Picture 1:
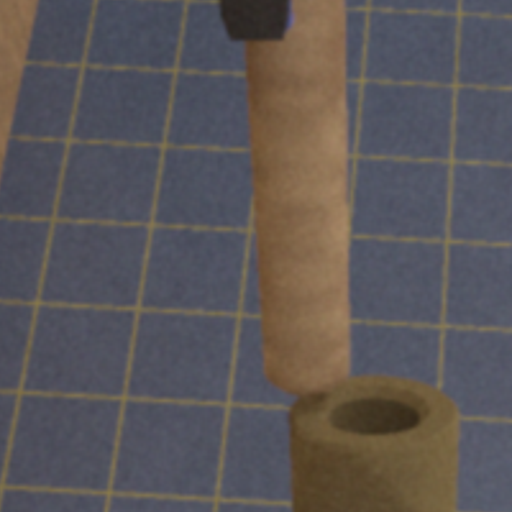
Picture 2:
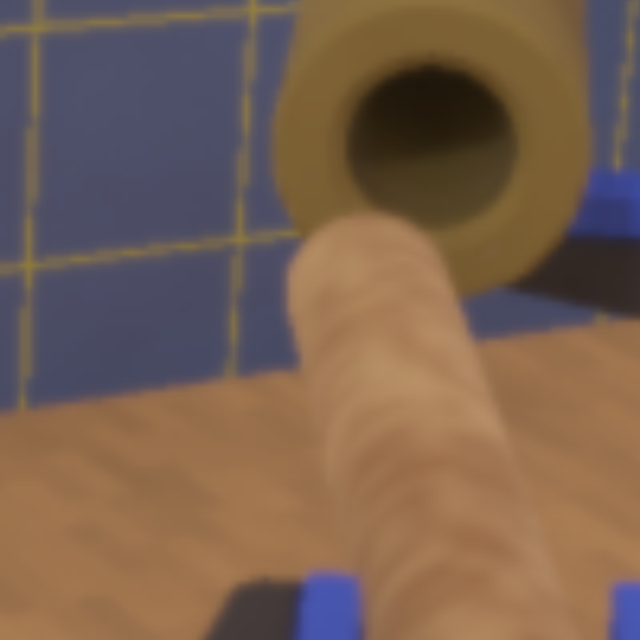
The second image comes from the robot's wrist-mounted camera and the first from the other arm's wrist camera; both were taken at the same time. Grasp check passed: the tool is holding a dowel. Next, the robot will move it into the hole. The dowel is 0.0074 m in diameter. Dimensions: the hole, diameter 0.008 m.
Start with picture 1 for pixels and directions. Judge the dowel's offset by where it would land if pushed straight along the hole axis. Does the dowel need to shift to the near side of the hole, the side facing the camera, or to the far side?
near
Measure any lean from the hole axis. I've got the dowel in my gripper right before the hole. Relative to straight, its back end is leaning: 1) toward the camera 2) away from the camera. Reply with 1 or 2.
1
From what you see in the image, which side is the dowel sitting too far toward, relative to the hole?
The left
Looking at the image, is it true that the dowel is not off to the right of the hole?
Yes
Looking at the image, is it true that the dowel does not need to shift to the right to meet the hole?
No
